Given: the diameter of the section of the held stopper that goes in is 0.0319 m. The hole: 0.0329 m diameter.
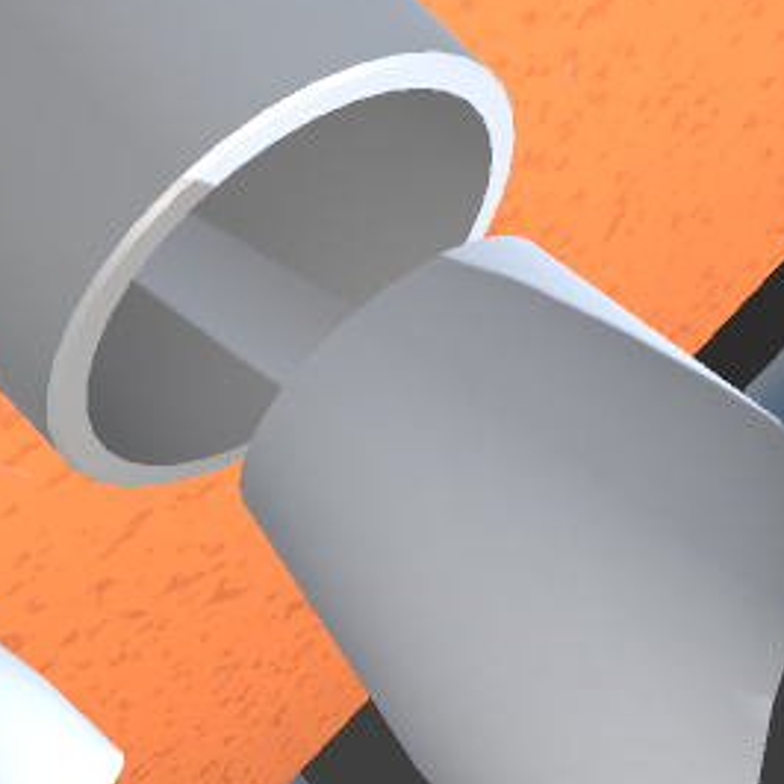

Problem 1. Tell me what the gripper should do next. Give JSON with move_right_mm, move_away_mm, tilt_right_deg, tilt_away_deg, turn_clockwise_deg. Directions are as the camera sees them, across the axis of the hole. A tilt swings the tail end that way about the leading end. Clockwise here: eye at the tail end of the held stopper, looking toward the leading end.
{"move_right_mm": -0.2, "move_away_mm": 0.2, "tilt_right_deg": 0, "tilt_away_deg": 0, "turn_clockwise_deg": 0}

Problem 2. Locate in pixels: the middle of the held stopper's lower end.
[399, 383]

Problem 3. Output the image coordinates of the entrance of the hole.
[304, 288]

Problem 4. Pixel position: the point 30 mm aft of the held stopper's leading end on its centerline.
[715, 711]

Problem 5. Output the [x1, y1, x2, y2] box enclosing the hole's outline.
[86, 89, 491, 464]

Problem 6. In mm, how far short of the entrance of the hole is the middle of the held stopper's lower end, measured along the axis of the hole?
9 mm

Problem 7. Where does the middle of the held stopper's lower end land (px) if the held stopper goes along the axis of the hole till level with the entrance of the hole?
[305, 285]
